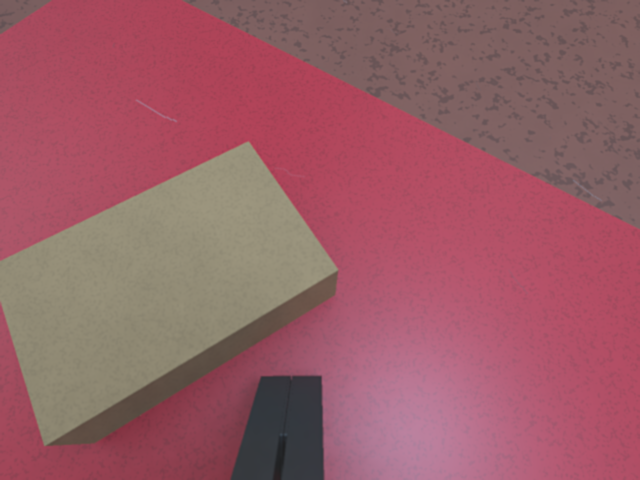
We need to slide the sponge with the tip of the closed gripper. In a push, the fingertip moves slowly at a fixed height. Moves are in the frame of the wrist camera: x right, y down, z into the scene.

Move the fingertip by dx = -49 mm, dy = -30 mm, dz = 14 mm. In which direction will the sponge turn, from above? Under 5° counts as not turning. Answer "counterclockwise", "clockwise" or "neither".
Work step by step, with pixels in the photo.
The push goes from (291, 394) to (172, 306).
In the photo, it goes mostly left.
The center of mass is at (176, 281). Projected to the push's height, it's at (183, 288).
The push's line passes below the center of mass.
Pushing left, below the center of mass, turns it clockwise.
Answer: clockwise
